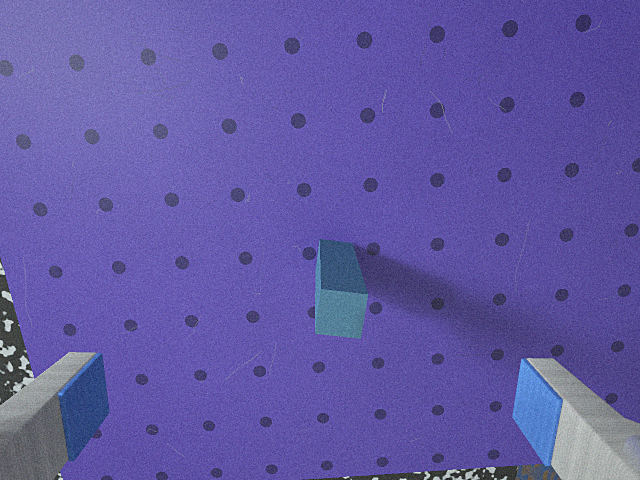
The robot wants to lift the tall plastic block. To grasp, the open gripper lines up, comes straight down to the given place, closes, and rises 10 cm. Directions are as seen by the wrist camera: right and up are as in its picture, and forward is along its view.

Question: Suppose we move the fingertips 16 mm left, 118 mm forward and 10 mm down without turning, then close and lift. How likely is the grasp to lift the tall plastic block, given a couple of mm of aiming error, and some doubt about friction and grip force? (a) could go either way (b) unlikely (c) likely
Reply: b

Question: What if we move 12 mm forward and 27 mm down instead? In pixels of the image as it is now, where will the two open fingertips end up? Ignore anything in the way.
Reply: [131, 475] and [493, 478]

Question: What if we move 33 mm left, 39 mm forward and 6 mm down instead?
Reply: [64, 360] and [355, 363]

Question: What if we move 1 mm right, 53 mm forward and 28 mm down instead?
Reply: [186, 411] and [448, 414]

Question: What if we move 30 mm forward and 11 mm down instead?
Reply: [158, 386] and [469, 389]

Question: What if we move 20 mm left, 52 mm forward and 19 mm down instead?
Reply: [123, 386] and [387, 389]

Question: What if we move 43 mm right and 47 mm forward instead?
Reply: [308, 335] and [581, 339]
